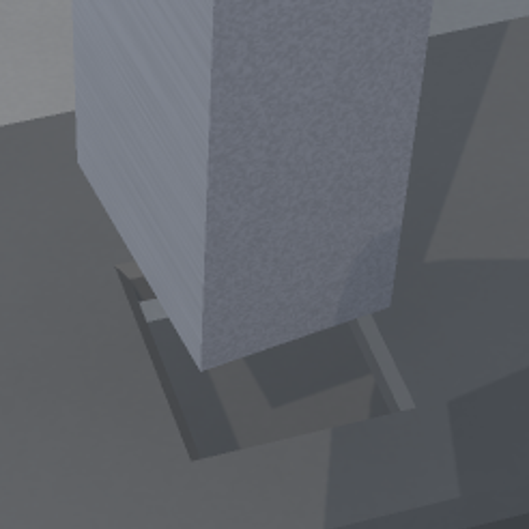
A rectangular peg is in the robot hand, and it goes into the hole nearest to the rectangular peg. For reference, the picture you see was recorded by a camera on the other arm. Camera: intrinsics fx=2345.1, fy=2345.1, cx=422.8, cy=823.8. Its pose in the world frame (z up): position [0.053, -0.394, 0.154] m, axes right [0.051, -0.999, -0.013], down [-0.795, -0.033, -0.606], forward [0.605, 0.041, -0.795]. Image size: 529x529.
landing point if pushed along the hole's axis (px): (243, 349)
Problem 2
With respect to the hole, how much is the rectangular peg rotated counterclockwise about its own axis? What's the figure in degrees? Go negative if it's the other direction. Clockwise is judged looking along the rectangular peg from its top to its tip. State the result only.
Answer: 10
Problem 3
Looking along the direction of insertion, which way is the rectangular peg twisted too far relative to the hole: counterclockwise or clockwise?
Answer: counterclockwise
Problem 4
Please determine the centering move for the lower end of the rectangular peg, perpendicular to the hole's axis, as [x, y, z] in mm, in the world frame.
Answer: [1.9, -1.2, 0.0]
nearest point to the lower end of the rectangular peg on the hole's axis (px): (250, 218)
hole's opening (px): (261, 334)
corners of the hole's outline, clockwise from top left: (128, 270), (317, 228), (400, 402), (200, 450)
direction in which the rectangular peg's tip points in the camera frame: [-0.11, 0.47, 0.88]
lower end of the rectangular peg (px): (232, 233)
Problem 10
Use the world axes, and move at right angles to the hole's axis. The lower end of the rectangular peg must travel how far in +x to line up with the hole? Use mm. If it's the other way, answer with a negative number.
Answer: 1.9
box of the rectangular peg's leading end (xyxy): [77, 105, 390, 371]
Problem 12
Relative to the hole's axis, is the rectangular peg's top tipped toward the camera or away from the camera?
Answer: toward
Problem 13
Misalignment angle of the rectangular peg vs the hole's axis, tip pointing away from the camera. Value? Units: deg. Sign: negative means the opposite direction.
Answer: 10
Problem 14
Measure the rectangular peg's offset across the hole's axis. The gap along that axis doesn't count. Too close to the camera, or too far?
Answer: Too close.
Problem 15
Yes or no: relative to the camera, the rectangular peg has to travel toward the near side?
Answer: No
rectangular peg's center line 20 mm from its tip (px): (242, 31)
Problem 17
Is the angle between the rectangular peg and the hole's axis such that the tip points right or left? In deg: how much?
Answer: left, 6°
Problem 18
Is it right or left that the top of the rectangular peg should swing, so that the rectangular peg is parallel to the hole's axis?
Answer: left
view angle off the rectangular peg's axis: 42°
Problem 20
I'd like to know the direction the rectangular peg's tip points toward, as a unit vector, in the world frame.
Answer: [0.15, 0.13, -0.98]
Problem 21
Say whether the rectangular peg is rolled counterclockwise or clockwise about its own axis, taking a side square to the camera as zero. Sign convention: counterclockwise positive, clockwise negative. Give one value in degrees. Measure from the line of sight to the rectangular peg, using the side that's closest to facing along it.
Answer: 28
